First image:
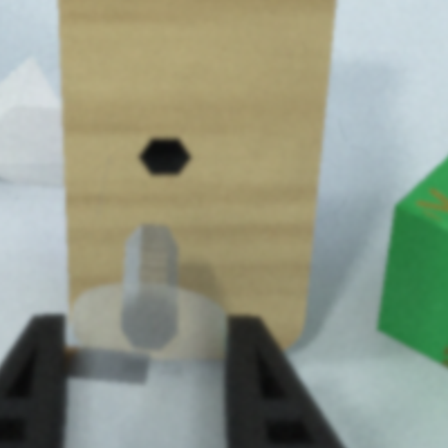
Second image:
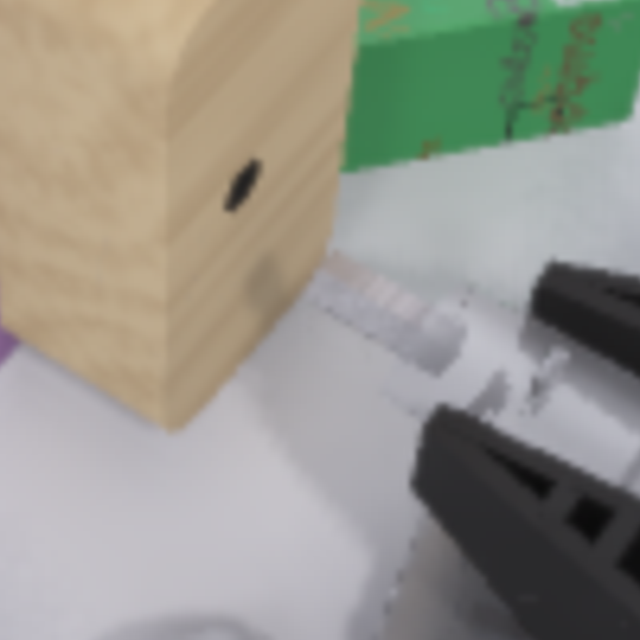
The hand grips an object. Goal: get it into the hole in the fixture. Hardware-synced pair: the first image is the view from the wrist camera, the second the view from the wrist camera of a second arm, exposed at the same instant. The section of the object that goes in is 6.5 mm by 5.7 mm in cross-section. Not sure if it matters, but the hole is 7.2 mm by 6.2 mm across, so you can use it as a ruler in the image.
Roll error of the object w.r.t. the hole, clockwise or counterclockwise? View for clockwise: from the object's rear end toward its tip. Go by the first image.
Clockwise
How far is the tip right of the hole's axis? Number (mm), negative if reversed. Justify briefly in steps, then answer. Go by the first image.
Tip at [152, 241], hole at [165, 157]
Gap along the axis ≈ 11.6 mm
Pushed straight in, it lands at [152, 184]
Its miss has a component of 12.9 px left
Scale that way ≈ 7.54 px/mm
Offset = 12.9 / 7.54 = 1.7 mm
Answer: -1.7
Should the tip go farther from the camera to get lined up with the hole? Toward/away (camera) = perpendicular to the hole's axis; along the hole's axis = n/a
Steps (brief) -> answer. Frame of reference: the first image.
The first image: tip at [152, 241], hole at [165, 157]
The second image: tip at [323, 276], hole at [242, 185]
Let g be the gap along the axis, d the offset away from the first image's camera, and s the offset to the right in the first image
s ≈ -1.7 mm
In the first image it looks 10.5 mm out along the axis: 0.59 g + 0.81 d + 0.01 s = 10.5
In the second image it looks 11.9 mm out along the axis: 0.94 g + 0.28 d + 0.18 s = 11.9
Solving: g = 11.6 mm, d = 4.5 mm
Answer: No
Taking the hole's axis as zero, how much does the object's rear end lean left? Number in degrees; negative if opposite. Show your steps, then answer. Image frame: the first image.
Tip at [152, 241]
30 mm back along its center line: [146, 427]
If it were straight, that would be at [151, 432]
The difference has a component of 5.5 px left
At about 9.73 px/mm, that's 5.5 / 9.73 = 0.6 mm
Its rear end leans asin(0.6 / 30) = 1° that way, so its tip points right
Answer: 1
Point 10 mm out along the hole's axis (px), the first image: [165, 204]
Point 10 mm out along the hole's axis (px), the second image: [322, 232]
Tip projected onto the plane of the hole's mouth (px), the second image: [232, 222]
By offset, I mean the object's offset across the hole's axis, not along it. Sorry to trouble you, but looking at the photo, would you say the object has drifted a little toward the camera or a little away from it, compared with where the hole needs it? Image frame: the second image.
away
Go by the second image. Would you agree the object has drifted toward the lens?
No
